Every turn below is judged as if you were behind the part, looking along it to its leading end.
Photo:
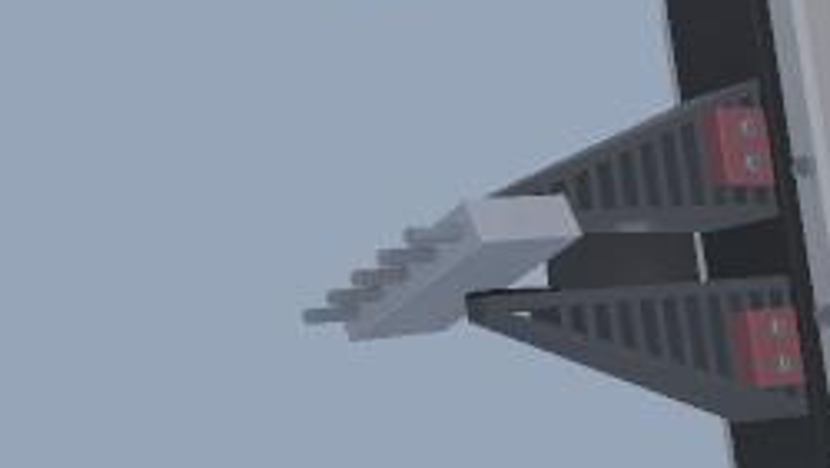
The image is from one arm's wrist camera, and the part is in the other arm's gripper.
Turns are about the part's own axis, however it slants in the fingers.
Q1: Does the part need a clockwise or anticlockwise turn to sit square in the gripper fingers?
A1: anticlockwise
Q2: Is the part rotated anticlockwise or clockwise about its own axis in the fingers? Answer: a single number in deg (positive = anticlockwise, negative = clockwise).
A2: -18
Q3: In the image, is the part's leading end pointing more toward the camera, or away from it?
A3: toward
